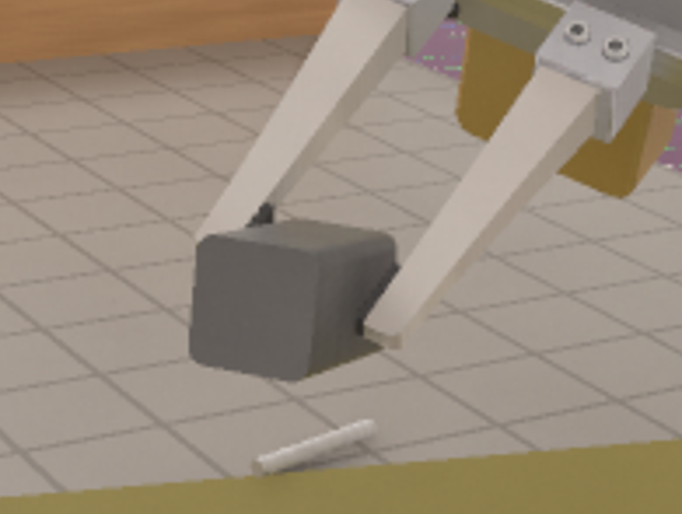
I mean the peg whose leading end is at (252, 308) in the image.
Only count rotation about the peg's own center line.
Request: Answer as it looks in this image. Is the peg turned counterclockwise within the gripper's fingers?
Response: Yes
